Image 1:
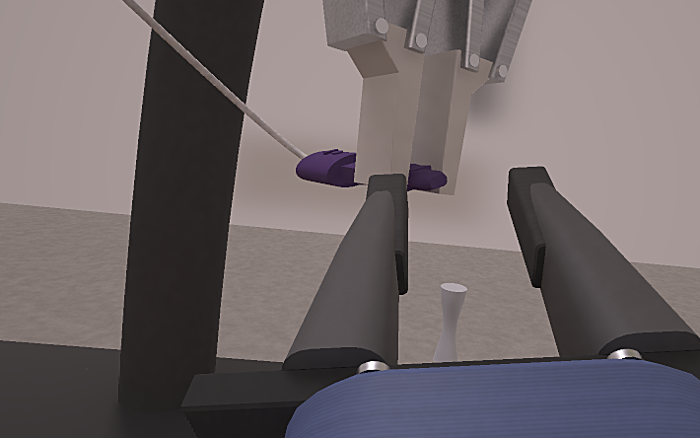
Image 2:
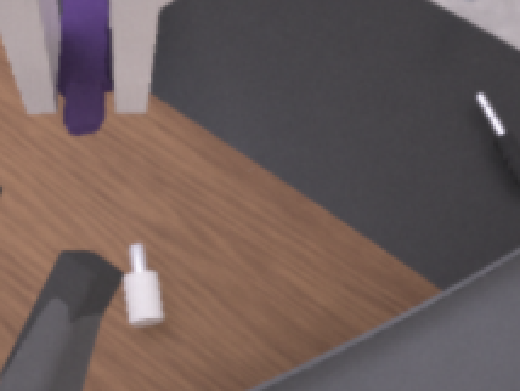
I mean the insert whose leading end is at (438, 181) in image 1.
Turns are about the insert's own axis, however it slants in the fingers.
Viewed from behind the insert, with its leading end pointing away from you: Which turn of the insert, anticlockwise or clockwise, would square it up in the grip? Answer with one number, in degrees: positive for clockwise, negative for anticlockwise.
-20
